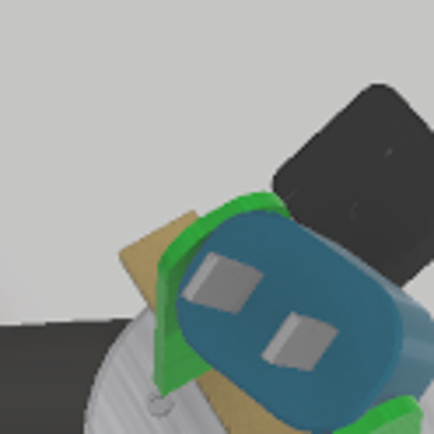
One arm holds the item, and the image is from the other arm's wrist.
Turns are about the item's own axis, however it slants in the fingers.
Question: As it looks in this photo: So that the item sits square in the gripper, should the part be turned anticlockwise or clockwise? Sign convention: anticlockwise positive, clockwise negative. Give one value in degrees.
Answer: -19
